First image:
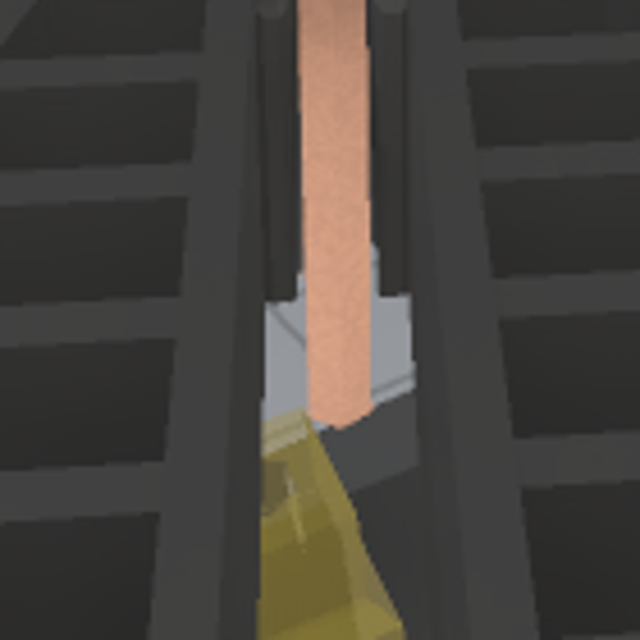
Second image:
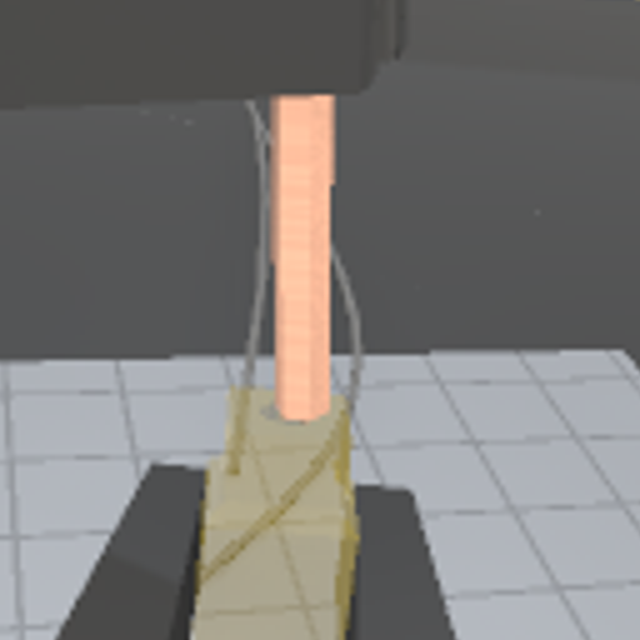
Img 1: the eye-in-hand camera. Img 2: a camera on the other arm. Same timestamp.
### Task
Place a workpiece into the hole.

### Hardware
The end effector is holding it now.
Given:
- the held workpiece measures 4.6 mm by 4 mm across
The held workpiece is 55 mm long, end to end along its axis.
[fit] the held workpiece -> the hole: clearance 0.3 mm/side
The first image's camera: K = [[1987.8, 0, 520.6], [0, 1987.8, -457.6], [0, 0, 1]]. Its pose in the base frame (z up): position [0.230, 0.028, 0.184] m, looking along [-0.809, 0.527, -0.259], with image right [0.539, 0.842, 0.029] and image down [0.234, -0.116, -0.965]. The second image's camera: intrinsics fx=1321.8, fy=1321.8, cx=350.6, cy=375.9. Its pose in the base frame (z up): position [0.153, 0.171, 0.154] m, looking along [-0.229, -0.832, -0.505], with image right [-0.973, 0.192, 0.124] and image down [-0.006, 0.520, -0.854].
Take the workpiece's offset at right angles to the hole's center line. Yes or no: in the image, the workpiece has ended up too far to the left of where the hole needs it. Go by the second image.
No
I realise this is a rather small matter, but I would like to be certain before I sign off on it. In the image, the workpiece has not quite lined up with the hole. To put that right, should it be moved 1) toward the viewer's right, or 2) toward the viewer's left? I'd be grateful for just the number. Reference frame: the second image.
2
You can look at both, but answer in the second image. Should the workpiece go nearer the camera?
No
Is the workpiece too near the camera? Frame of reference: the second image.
Yes
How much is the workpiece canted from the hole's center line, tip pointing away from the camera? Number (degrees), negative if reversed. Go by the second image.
5
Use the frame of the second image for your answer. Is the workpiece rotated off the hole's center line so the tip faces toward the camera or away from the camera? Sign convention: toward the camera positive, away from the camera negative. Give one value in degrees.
-5
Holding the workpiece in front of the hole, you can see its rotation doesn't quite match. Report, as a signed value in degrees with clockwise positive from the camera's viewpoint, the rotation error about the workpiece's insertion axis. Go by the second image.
+16 degrees
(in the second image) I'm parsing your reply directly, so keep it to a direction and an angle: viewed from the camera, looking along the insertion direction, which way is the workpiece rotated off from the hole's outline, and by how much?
clockwise 16°
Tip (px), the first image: (339, 404)
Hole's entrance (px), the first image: (255, 487)
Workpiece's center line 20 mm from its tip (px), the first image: (334, 155)
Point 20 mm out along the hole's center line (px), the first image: (209, 228)
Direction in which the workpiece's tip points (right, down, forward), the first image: [-0.02, 0.93, 0.37]
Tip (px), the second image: (301, 410)
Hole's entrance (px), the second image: (288, 412)
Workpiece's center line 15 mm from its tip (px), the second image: (301, 243)
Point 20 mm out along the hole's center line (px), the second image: (311, 193)
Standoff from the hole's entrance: 3 mm
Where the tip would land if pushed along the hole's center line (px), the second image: (298, 444)
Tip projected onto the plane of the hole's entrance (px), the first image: (345, 443)
